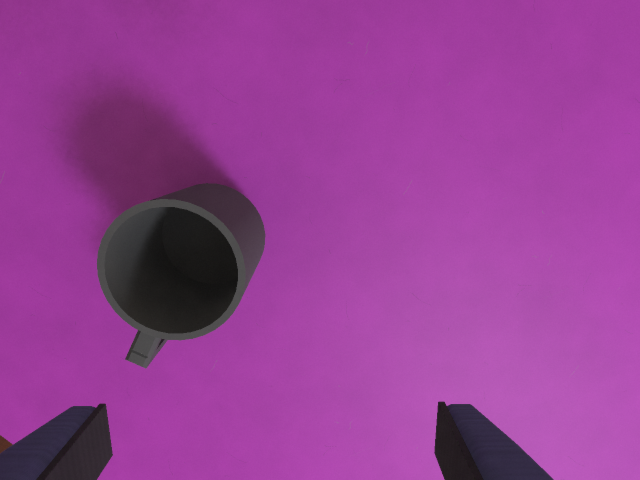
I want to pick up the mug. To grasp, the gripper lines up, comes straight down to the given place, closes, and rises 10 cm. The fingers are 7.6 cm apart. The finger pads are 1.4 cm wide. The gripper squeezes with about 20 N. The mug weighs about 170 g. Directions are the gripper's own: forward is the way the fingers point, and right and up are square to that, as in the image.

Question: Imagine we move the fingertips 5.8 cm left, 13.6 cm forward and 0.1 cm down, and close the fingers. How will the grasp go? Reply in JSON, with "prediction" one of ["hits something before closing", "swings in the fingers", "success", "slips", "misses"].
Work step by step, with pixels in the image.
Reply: Open fingertips: [125, 264] and [262, 264]
Their height above the table: 4.1 cm
Way in: clear.
The fingers overlap it by 3.6 cm from their tips.
Width at the pads: 6.8 cm
Once gripped, the pads press on it head-on.
Weight: about 170 g
Center of mass: [193, 258], 0.3 cm horizontally from the middle of where it's gripped
The pads can hold that.
Answer: {"prediction": "success"}

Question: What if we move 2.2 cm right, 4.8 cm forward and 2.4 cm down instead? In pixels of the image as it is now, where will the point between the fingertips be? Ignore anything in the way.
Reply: [350, 397]

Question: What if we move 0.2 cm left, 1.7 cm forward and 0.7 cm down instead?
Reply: [273, 408]
